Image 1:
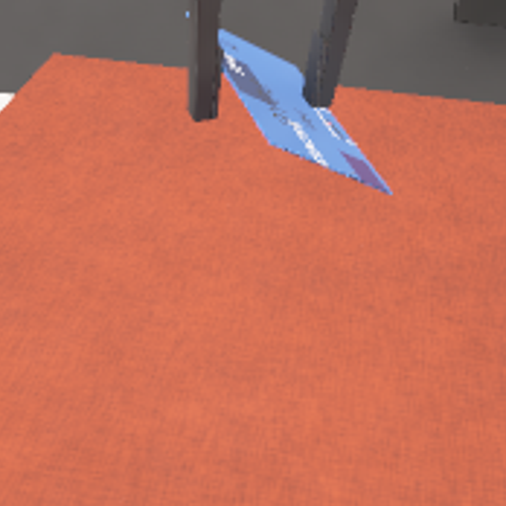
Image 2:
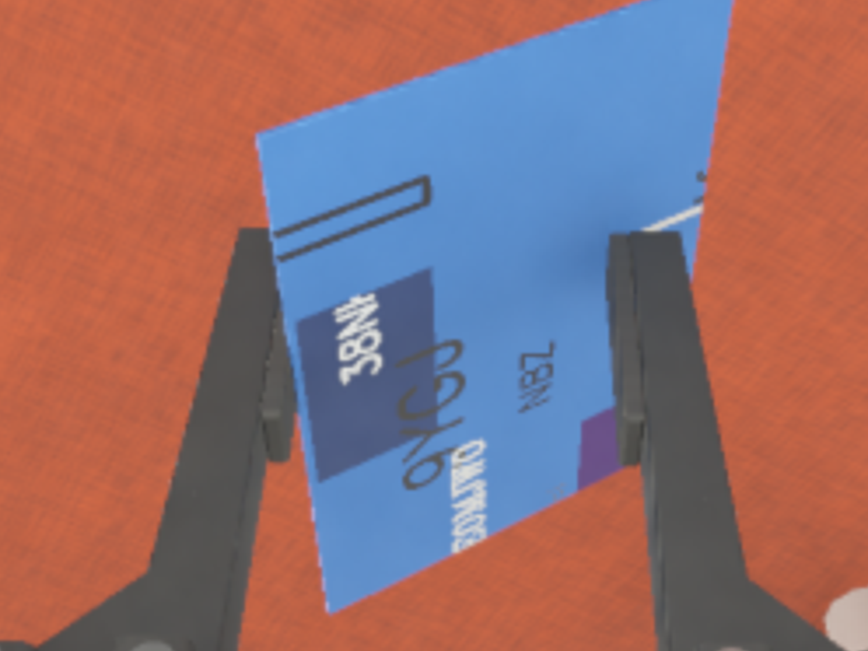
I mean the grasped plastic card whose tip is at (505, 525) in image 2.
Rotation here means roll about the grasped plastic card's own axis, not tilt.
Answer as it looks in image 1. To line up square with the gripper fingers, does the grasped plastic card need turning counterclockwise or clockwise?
Counterclockwise

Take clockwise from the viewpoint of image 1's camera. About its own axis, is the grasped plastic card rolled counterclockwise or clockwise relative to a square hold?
Clockwise
